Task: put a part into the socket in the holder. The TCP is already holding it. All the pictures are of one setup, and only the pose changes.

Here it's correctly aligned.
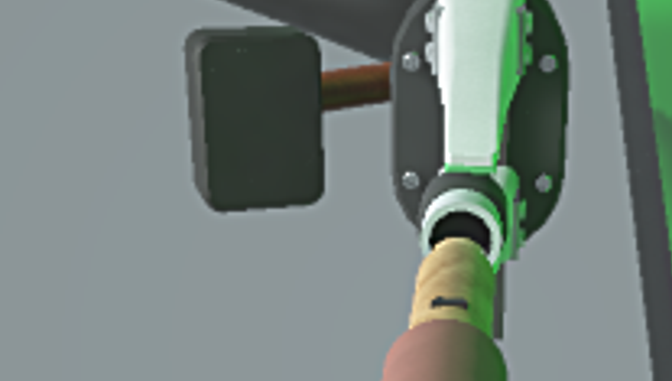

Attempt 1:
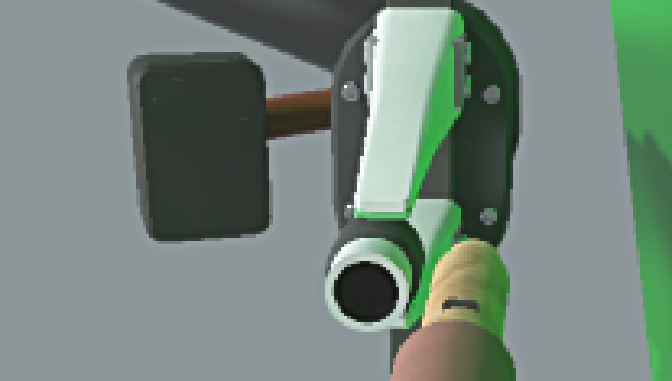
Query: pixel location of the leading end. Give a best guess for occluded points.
(473, 267)

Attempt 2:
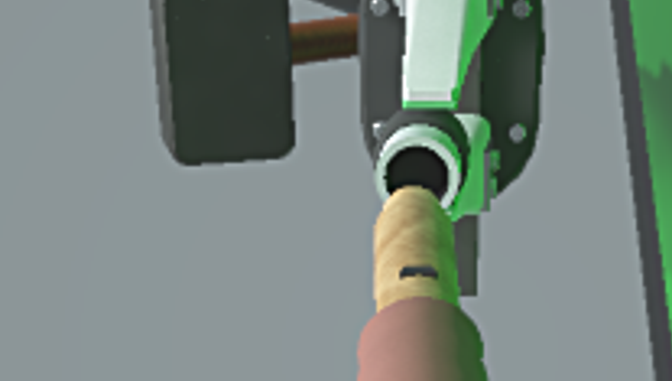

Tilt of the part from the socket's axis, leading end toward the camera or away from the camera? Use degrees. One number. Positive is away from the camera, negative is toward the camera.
-4

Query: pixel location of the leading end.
(413, 214)

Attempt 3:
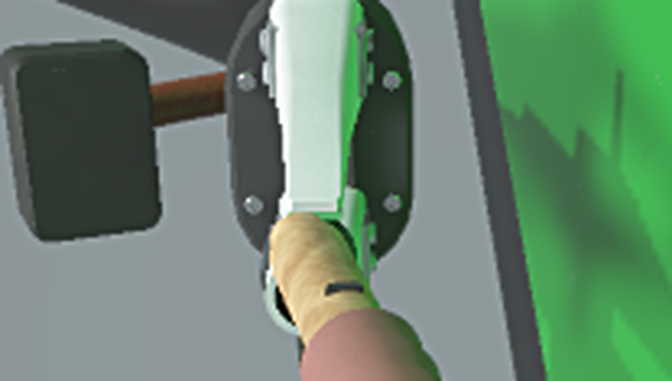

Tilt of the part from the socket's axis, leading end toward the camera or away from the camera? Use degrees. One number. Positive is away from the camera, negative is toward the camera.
-1

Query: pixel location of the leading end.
(300, 239)

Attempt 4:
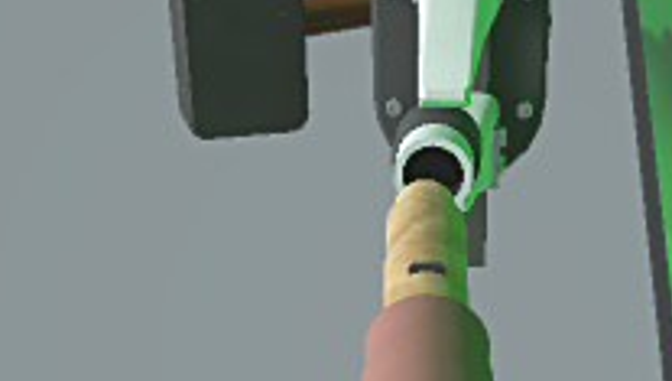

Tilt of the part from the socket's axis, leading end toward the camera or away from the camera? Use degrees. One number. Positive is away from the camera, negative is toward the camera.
-3

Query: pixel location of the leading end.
(425, 207)
